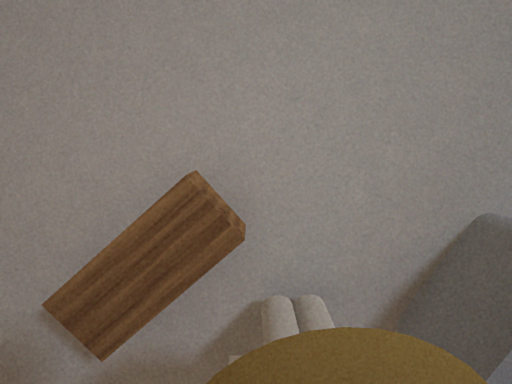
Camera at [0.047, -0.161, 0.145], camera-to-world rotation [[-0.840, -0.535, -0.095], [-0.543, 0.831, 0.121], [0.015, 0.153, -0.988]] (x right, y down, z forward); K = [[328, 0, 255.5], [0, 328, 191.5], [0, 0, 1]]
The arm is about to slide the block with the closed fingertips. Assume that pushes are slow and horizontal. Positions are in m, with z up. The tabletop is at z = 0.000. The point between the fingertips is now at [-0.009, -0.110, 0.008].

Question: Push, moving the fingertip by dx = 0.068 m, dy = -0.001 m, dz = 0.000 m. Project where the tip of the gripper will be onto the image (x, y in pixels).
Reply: [163, 224]

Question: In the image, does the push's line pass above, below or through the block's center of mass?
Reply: Above it

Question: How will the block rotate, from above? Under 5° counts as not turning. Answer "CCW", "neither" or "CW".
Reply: CCW
